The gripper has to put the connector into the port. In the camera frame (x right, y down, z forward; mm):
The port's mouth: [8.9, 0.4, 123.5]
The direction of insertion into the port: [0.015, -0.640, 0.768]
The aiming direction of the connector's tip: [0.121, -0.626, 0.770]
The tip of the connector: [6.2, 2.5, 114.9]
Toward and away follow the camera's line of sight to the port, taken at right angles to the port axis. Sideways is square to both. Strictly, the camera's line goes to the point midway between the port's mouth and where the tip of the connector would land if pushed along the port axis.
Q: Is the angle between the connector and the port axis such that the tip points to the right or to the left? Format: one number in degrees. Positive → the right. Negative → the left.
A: 6
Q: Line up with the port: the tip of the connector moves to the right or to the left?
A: right
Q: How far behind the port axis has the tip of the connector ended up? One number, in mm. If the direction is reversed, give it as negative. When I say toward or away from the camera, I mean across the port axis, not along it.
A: -4
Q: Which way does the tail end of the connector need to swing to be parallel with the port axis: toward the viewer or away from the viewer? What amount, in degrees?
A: 1° away
